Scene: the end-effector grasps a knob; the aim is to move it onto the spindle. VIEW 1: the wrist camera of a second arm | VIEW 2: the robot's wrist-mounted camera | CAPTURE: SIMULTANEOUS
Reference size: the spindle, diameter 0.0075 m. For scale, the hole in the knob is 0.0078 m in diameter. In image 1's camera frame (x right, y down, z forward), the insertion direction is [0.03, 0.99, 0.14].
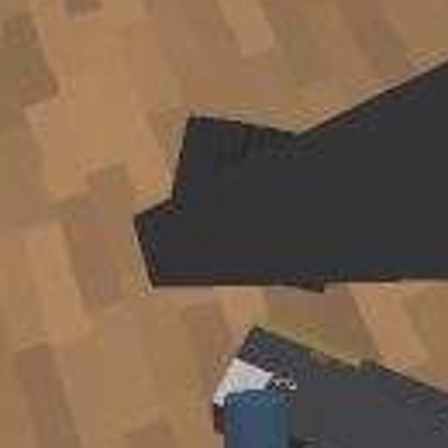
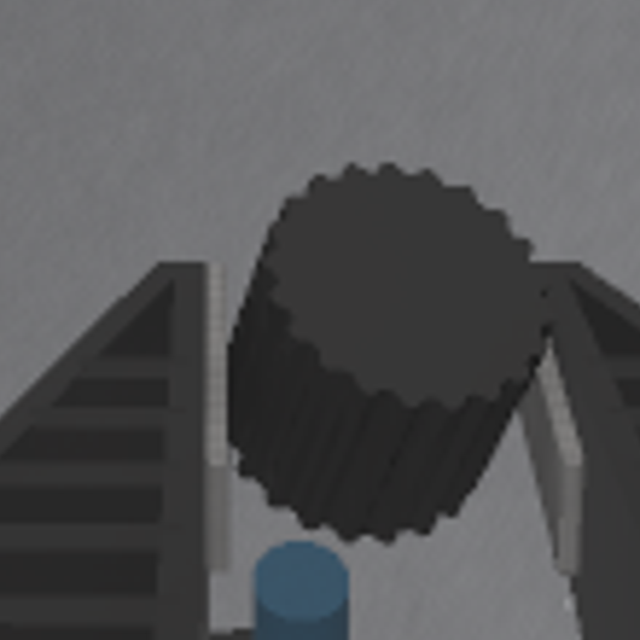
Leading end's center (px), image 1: (239, 274)
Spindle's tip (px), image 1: (254, 397)
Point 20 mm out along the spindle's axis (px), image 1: (251, 233)
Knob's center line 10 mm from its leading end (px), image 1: (257, 194)
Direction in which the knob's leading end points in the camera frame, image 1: [-0.21, 0.98, 0.02]
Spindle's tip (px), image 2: (301, 580)
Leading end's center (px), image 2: (349, 418)
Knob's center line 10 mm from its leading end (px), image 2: (383, 341)
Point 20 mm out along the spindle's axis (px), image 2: (303, 395)
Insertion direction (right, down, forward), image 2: [0.04, 0.85, 0.52]
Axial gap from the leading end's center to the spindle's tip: 14.3 mm
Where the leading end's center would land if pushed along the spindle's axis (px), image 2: (346, 548)
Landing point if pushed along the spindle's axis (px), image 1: (242, 388)

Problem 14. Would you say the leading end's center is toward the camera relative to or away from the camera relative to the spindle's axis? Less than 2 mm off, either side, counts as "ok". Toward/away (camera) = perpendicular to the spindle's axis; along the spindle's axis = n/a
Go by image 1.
Away

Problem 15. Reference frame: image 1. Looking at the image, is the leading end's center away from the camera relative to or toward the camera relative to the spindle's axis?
Away

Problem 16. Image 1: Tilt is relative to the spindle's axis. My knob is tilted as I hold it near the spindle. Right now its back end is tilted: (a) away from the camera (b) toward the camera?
a

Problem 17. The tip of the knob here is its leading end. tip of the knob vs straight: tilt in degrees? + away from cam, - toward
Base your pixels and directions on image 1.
-8°

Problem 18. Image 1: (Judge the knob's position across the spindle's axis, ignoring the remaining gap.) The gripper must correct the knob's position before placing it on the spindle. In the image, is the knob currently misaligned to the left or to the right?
To the left

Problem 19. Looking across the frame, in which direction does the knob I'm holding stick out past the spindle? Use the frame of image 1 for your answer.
To the left.

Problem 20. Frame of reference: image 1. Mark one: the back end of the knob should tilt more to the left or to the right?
left

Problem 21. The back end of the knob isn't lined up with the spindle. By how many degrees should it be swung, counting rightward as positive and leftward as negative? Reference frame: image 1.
-13°

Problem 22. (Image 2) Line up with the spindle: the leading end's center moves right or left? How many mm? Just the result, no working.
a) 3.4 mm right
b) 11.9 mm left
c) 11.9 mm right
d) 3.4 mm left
d
